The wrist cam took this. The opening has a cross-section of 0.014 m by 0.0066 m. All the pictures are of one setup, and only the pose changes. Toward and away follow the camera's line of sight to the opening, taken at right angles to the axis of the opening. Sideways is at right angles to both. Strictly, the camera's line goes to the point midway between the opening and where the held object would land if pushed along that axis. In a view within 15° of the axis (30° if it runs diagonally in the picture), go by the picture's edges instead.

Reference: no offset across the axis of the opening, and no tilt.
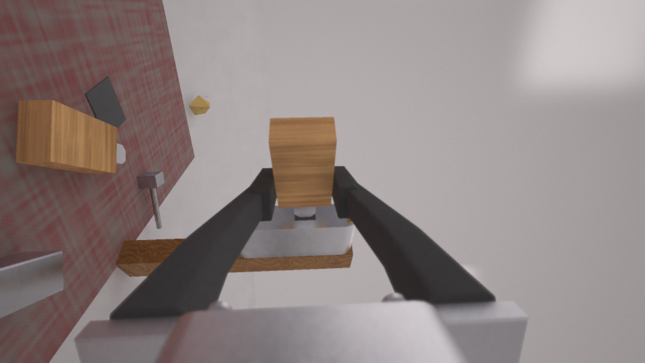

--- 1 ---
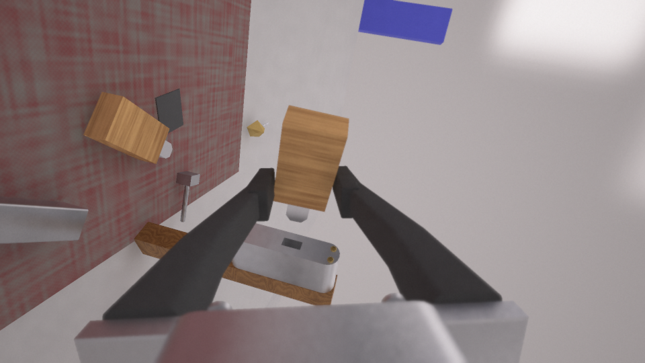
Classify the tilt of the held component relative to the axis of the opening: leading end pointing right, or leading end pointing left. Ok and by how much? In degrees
Left, 7°
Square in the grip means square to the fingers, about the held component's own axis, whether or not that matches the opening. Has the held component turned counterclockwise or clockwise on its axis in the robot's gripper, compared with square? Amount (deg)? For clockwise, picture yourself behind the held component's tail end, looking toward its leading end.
Clockwise, 10°
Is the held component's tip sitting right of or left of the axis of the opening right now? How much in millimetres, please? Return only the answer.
Right, 2.7 mm
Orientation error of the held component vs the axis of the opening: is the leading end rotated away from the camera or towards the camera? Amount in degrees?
Towards, 1°
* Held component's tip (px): (295, 219)
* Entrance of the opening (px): (292, 243)

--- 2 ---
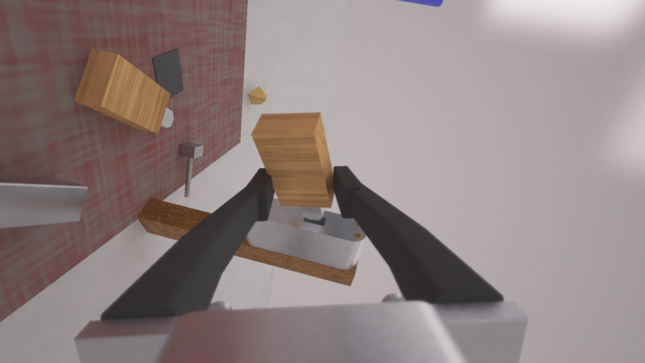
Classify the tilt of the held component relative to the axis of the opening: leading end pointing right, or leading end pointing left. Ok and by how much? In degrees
Right, 14°
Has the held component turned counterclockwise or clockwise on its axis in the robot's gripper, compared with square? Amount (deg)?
Clockwise, 14°
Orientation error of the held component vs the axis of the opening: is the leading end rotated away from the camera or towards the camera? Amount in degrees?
Towards, 3°
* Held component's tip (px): (315, 217)
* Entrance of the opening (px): (314, 219)

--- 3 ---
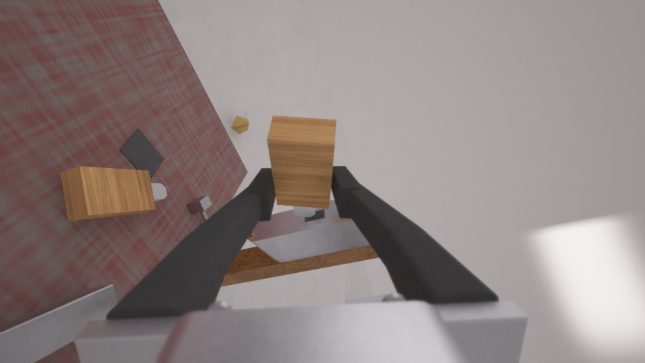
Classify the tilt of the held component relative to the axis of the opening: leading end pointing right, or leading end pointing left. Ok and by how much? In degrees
Left, 19°
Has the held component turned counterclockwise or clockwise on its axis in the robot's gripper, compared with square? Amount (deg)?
Clockwise, 7°
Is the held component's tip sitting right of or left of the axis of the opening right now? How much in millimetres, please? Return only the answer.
Left, 4.5 mm
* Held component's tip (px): (305, 214)
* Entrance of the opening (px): (314, 215)

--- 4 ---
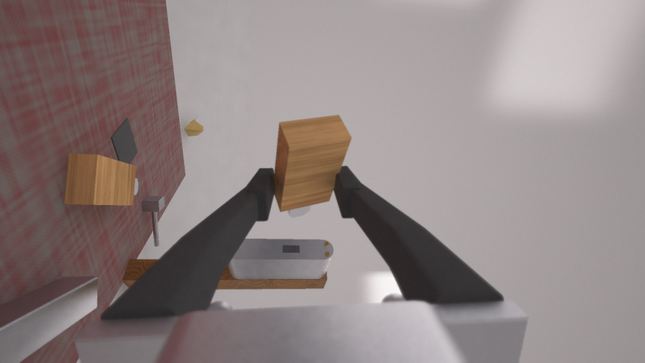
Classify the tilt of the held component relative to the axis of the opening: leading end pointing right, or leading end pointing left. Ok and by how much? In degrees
Left, 2°
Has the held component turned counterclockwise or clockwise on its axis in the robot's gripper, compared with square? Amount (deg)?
Counterclockwise, 17°
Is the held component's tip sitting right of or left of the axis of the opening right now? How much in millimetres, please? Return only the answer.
Right, 0.7 mm
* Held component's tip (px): (296, 214)
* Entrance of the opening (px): (291, 248)

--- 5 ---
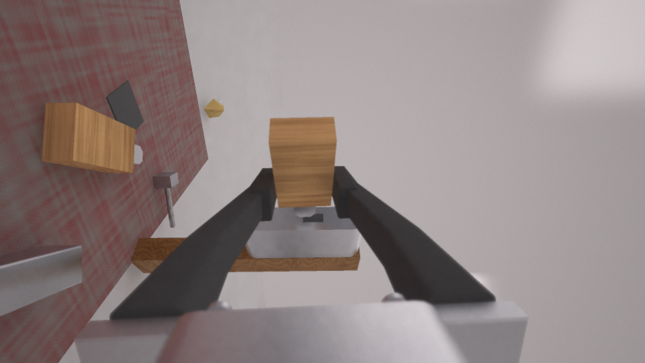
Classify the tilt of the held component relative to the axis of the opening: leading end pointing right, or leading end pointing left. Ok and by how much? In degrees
Left, 1°
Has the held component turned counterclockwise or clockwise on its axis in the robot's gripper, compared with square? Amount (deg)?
0°
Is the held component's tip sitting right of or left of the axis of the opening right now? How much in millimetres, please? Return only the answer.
Left, 5.3 mm
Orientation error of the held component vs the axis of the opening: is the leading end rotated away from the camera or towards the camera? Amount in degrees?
Away, 1°
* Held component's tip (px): (304, 214)
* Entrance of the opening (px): (313, 218)

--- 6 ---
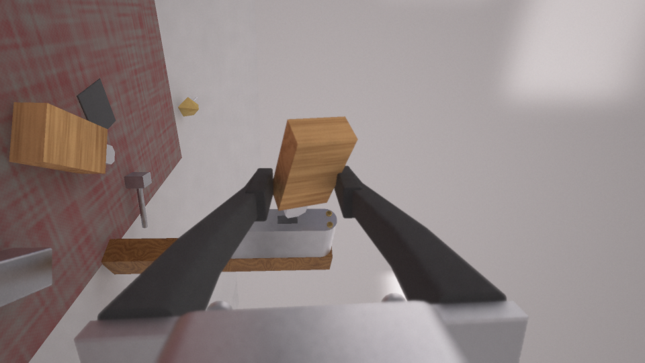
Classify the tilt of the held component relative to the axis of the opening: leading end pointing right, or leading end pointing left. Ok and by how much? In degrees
Left, 11°
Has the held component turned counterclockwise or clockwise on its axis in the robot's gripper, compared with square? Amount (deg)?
Counterclockwise, 17°
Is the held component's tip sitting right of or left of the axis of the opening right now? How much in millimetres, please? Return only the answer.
Right, 3.2 mm
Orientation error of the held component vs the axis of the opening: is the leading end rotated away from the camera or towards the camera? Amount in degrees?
Towards, 1°
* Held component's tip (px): (292, 215)
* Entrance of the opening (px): (287, 219)

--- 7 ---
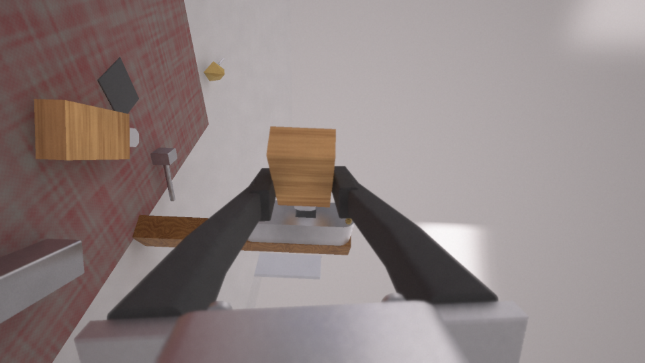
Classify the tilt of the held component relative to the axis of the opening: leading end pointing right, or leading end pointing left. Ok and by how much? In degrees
0°
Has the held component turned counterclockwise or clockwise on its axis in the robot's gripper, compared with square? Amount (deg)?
Clockwise, 5°
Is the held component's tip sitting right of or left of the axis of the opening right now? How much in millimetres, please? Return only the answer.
0.0 mm
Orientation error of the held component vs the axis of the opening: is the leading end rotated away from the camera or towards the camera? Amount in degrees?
0°
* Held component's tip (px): (305, 208)
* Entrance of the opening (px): (305, 213)
